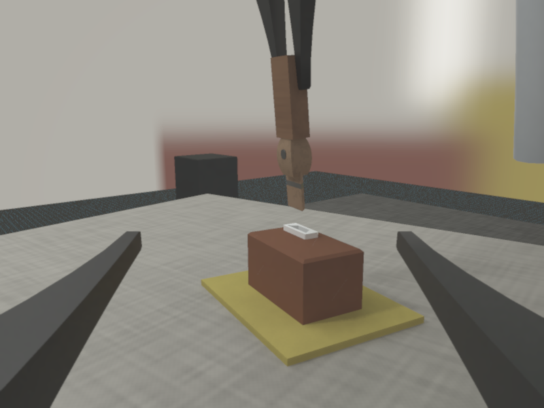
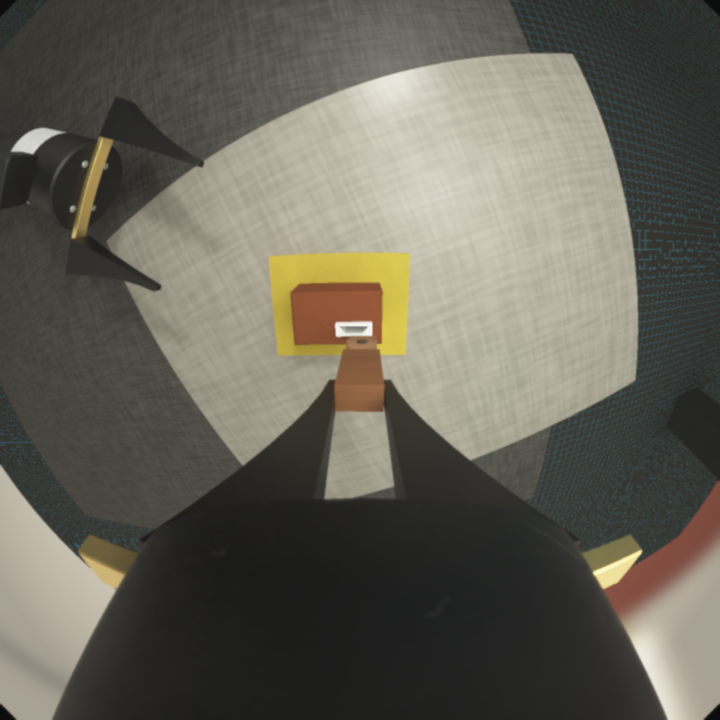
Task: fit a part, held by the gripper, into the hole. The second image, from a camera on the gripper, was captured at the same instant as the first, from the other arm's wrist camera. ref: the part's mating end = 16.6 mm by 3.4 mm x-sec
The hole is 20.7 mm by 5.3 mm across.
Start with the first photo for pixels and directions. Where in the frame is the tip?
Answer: (297, 208)
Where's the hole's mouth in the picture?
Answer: (300, 228)
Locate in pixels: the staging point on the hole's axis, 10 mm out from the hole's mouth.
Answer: (300, 212)
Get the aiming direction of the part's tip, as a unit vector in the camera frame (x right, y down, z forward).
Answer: [0.08, 0.96, 0.27]
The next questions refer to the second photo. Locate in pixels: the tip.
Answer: (362, 337)
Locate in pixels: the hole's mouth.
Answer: (353, 329)
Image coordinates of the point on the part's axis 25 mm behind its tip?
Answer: (362, 349)
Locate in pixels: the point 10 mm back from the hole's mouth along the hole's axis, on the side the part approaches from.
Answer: (353, 334)
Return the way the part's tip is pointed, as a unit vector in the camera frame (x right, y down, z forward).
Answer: [0.02, -0.33, 0.94]
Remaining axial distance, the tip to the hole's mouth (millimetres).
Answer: 11.2 mm
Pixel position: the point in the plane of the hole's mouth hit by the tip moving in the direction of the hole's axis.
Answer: (362, 331)
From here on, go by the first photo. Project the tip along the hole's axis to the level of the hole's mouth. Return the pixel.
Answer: (297, 225)
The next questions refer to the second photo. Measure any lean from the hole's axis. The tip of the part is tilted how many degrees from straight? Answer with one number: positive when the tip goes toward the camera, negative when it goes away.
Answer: -6°
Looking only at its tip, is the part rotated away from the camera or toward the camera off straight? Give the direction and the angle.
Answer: Away from the camera, 6°
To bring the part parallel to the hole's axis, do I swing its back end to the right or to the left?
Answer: right
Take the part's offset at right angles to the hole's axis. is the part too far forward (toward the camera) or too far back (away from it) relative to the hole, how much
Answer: too far back, 1.6 mm
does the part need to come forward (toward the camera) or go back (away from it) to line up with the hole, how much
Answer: forward, 1.6 mm
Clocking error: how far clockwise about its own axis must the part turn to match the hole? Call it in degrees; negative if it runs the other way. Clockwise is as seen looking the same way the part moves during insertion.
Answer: 0
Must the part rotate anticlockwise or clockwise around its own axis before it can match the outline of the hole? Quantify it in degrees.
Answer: 0 deg
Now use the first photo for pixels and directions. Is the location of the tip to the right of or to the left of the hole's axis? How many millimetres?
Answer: 1.7 mm left
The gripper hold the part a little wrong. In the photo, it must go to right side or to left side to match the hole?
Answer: Right side
